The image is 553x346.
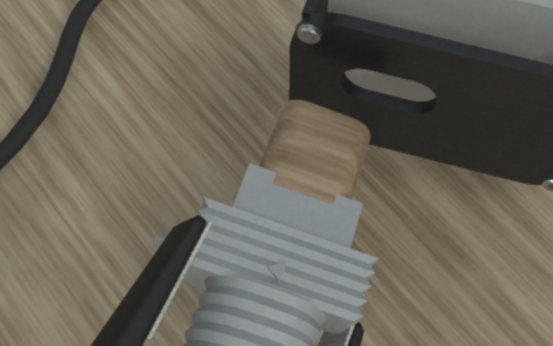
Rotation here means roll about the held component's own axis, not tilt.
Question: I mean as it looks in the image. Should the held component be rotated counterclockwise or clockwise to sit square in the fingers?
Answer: clockwise
